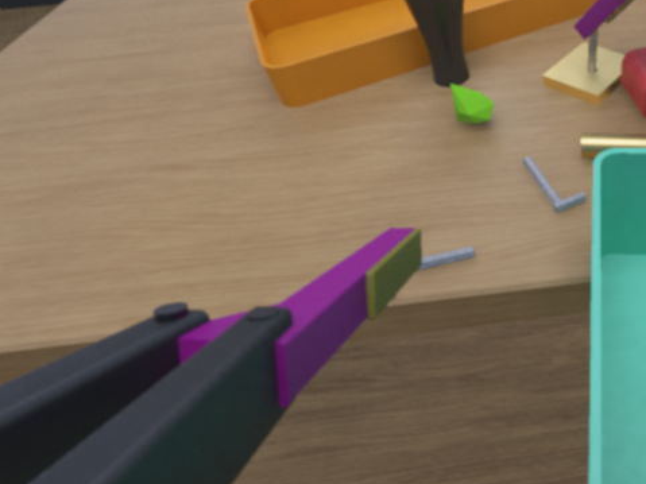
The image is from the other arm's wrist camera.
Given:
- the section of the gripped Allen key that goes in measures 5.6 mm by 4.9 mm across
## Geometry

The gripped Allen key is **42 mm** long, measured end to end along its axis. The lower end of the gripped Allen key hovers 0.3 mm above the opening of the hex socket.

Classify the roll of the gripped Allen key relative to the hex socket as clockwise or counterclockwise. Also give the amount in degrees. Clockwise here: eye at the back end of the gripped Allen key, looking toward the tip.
Can't tell exactly from this view: somewhere between 47° clockwise and 18° counterclockwise. A closer look or another angle would help.

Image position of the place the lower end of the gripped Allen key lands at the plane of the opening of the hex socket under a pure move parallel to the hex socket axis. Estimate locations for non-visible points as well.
[591, 71]

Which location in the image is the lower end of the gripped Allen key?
[591, 71]

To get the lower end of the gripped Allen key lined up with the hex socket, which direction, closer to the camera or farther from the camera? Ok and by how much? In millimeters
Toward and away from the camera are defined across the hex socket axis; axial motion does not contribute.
2.3 mm farther

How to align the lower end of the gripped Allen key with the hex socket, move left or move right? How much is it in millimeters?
1.0 mm right

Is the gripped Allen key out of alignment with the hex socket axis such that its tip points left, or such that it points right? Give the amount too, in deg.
2° left

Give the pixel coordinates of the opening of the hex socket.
[593, 69]
